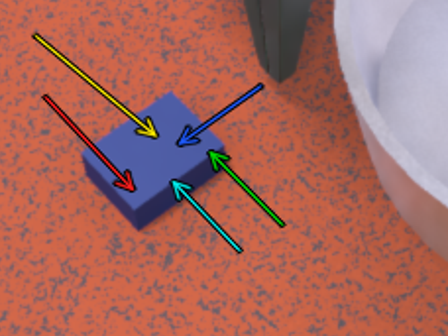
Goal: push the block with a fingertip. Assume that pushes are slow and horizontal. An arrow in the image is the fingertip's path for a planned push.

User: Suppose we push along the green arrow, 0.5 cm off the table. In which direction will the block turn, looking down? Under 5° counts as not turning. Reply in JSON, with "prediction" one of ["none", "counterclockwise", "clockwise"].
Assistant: {"prediction": "counterclockwise"}
